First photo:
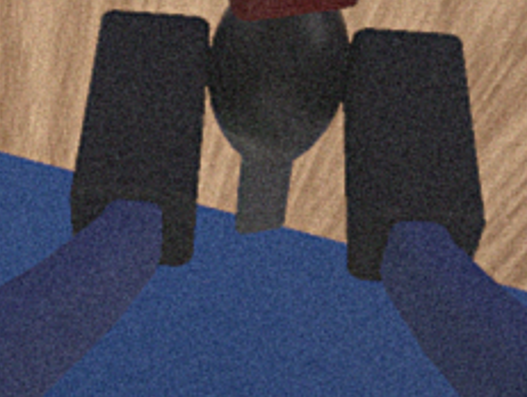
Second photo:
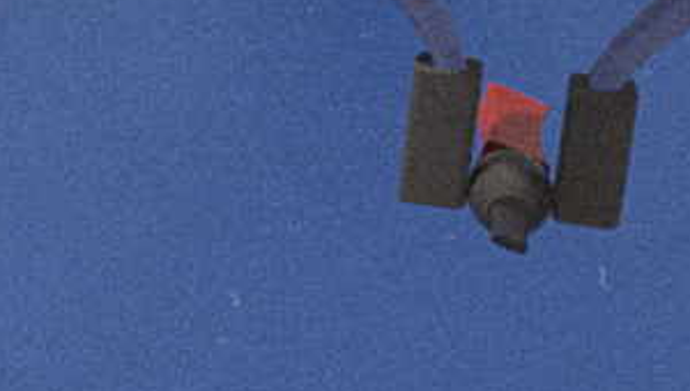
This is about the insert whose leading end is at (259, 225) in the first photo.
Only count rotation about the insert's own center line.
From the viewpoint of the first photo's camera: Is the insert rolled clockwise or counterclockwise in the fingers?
Counterclockwise
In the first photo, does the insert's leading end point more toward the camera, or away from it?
Away
